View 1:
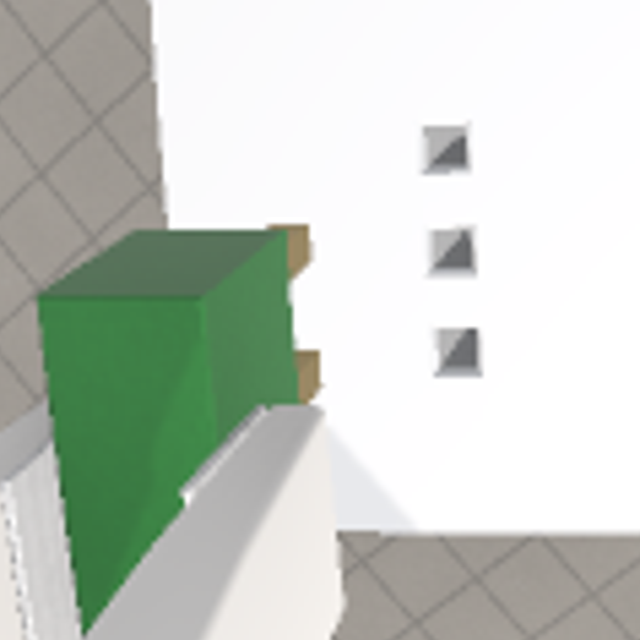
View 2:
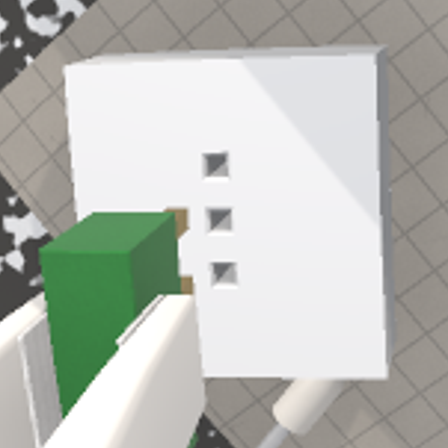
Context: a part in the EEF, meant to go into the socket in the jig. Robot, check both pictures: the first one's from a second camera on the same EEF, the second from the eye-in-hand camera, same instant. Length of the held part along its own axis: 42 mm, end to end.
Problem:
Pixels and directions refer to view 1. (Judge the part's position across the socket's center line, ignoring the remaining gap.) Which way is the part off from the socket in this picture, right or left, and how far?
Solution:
Left, 4.9 mm
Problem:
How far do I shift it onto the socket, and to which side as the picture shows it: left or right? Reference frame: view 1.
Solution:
4.9 mm to the right
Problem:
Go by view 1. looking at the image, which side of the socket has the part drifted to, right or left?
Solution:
left
